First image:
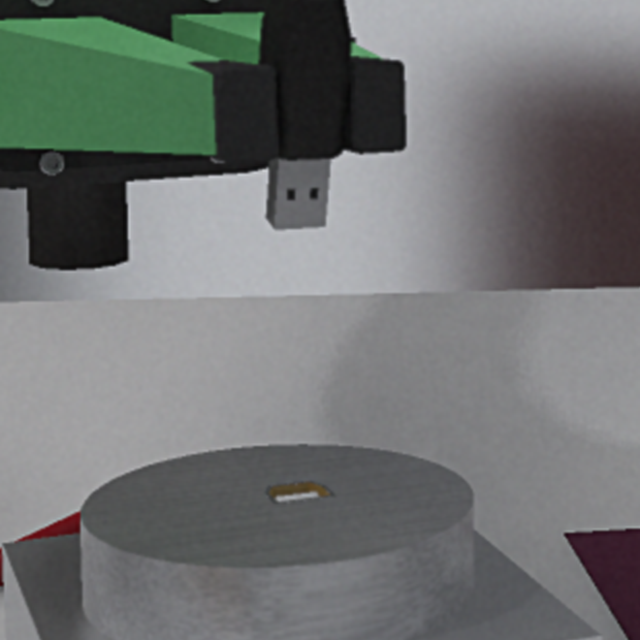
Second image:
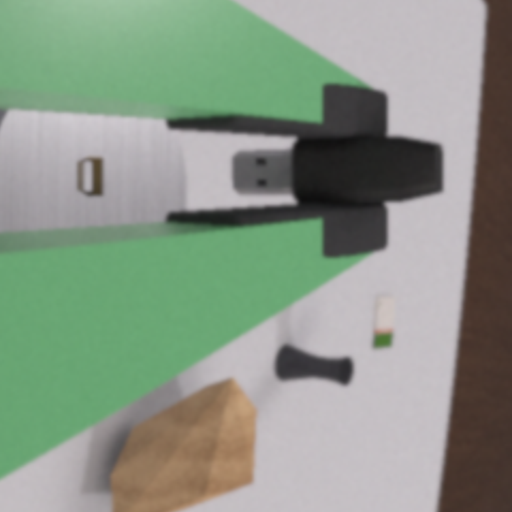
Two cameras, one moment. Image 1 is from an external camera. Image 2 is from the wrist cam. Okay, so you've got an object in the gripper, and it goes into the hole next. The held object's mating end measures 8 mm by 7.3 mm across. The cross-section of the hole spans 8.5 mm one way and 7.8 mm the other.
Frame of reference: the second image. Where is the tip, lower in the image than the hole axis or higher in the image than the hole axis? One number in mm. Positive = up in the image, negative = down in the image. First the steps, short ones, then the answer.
Tip at [239, 173], hole at [90, 176]
Gap along the axis ≈ 42.1 mm
Pushed straight in, it lands at [87, 176]
Its miss has a component of 0.1 px up in the image
Scale that way ≈ 4.65 px/mm
Offset = 0.1 / 4.65 = 0.0 mm
Answer: 0.0
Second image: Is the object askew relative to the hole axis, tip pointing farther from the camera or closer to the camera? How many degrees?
Closer, 14°
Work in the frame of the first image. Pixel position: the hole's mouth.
[297, 491]
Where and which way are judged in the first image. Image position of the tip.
[292, 220]
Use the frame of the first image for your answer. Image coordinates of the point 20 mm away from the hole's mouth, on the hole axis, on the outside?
[295, 364]
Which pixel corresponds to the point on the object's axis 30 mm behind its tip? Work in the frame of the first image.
[306, 28]
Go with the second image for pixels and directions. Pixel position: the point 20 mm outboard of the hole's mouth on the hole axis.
[154, 174]
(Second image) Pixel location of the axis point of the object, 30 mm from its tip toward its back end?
[405, 169]
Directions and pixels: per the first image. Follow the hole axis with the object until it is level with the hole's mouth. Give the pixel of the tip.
[296, 490]
